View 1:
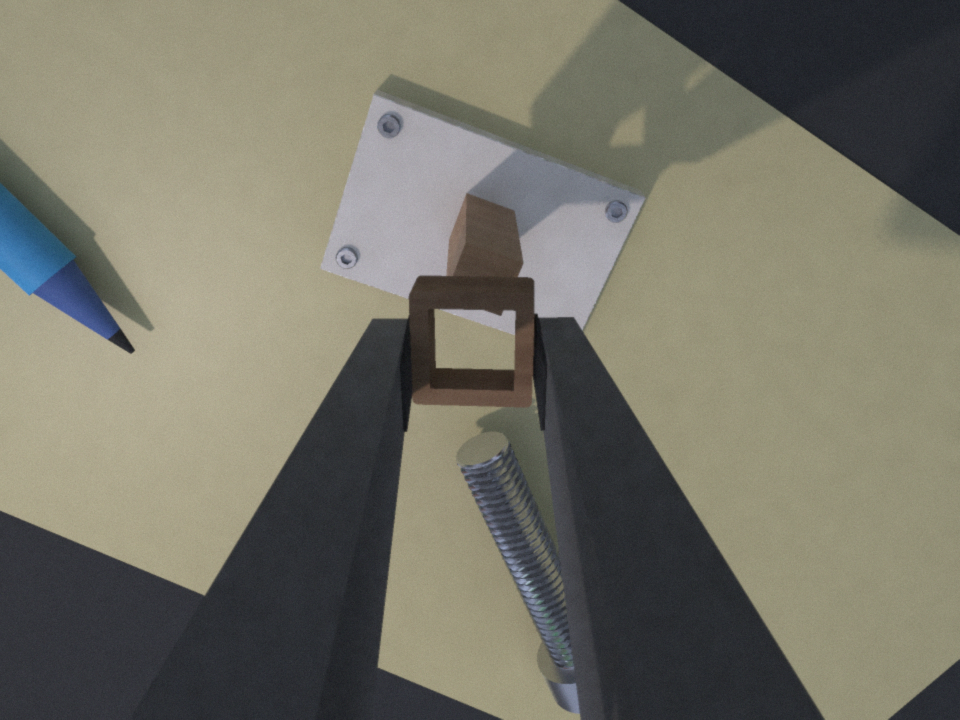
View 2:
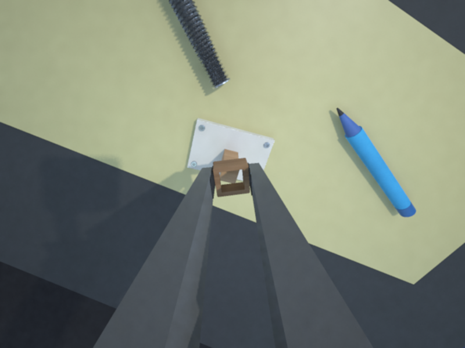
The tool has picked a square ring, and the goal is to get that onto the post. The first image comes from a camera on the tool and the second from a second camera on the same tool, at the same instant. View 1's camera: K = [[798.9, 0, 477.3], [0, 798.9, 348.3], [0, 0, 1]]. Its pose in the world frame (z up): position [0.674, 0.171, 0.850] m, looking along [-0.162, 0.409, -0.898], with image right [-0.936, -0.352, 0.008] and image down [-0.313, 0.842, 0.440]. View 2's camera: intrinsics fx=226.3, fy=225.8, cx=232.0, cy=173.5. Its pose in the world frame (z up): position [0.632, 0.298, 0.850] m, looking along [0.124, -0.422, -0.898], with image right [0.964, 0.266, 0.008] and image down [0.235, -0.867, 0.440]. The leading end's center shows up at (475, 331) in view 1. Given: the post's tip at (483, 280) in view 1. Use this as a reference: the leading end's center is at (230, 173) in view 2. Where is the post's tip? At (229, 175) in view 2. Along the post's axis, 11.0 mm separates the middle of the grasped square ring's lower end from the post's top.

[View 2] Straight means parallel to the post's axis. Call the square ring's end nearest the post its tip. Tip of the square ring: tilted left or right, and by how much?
Left by 4.6°
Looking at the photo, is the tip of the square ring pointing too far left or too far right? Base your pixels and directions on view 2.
It's pointing too far left.
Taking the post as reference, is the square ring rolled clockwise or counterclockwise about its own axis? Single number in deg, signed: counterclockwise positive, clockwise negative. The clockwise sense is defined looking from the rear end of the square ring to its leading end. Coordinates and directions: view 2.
20.9
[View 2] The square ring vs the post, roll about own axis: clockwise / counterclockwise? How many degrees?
Counterclockwise, 20.9 degrees
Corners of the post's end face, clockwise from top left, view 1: (465, 242), (523, 263), (501, 316), (444, 296)
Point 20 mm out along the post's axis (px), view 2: (229, 188)
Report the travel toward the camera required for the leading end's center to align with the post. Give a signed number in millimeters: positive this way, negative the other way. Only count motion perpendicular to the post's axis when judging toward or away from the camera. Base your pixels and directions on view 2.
-6.6
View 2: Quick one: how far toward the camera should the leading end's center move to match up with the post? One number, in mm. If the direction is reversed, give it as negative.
-6.6
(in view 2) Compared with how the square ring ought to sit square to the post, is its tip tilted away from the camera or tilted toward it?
Toward it
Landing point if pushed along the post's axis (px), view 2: (230, 167)
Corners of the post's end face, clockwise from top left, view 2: (223, 165), (239, 169), (235, 184), (219, 180)
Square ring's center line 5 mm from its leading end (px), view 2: (231, 177)
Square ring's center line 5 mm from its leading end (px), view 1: (473, 340)
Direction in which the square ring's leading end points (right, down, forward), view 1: [0.07, -0.37, 0.93]
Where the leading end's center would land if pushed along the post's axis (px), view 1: (475, 309)
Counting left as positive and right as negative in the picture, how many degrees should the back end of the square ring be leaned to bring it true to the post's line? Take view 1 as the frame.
-4.1°
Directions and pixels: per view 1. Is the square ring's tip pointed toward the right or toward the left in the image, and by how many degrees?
Toward the right, 4.1°
